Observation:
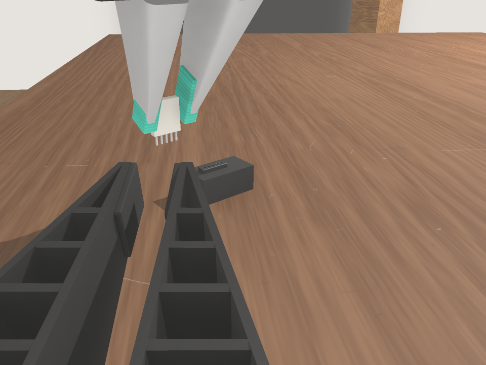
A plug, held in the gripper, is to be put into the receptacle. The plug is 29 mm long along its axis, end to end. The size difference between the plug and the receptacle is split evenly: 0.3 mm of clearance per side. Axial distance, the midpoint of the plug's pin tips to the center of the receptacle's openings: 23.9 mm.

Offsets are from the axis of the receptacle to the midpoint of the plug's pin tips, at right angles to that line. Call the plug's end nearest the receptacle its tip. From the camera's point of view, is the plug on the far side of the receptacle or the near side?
The near side
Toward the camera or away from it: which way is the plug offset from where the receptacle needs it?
Toward
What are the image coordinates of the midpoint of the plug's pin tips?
x=166, y=142
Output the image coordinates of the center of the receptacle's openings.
x=212, y=165
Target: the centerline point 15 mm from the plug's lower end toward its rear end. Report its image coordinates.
x=165, y=120
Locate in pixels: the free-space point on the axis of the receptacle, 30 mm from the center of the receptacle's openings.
x=211, y=123
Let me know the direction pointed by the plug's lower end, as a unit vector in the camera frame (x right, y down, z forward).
[-0.02, 0.88, 0.47]
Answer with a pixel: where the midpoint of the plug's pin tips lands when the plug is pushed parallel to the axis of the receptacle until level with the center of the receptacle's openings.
x=169, y=177
